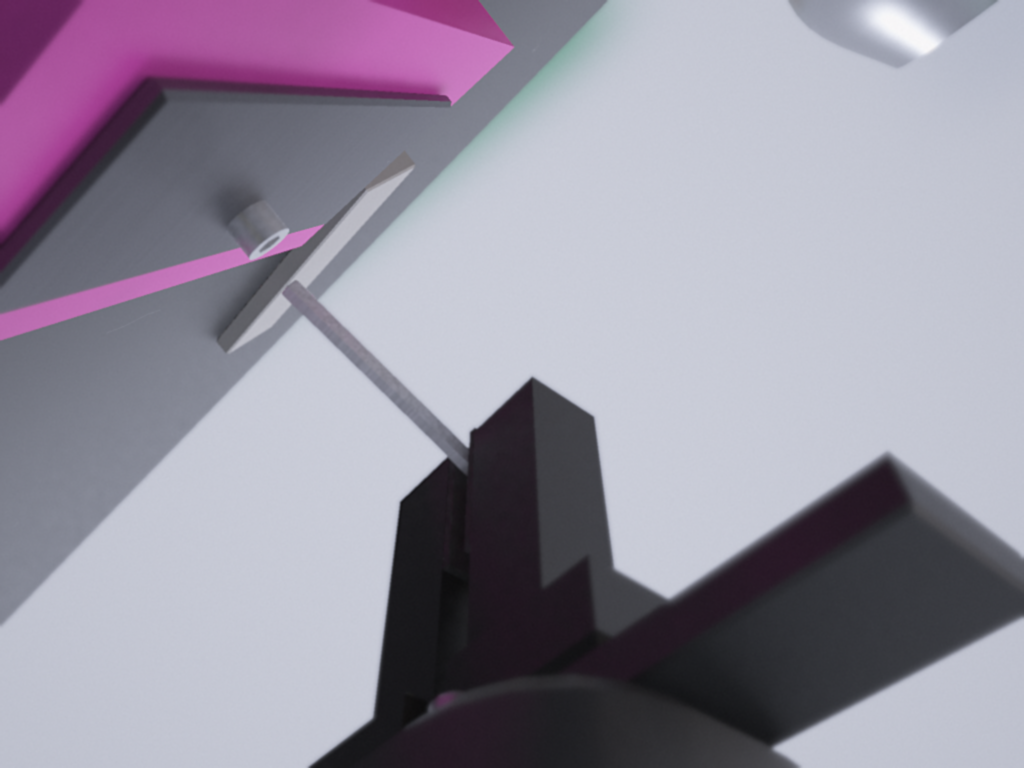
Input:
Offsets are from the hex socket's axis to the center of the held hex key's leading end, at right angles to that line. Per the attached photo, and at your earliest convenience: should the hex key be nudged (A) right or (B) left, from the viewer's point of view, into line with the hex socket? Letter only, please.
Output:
A
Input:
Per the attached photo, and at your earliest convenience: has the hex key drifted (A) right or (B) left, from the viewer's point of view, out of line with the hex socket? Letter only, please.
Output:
B
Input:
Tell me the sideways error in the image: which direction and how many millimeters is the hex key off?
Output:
Left, 1.8 mm
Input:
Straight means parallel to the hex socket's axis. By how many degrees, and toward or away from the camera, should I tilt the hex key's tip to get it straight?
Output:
3 degrees, toward the camera.
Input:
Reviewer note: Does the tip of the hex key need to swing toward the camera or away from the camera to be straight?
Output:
The tip needs to swing 3° toward the camera.
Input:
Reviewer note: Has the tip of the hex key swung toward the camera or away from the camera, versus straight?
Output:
The tip has swung 3° away from the camera.
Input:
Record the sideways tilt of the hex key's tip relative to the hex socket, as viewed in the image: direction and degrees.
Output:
Left, 6°
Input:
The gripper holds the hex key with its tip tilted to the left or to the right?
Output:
The tip is tilted to the left.
